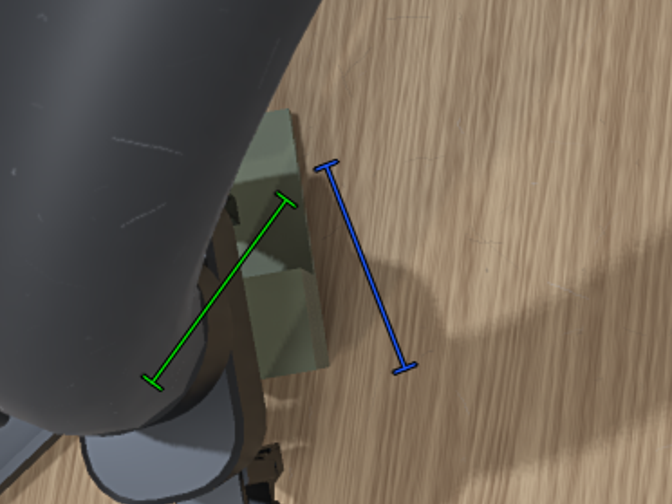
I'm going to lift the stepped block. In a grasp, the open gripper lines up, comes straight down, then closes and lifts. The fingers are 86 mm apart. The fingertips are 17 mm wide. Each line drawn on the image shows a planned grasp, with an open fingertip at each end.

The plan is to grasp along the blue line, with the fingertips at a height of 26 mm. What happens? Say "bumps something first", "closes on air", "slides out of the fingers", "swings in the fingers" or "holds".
closes on air
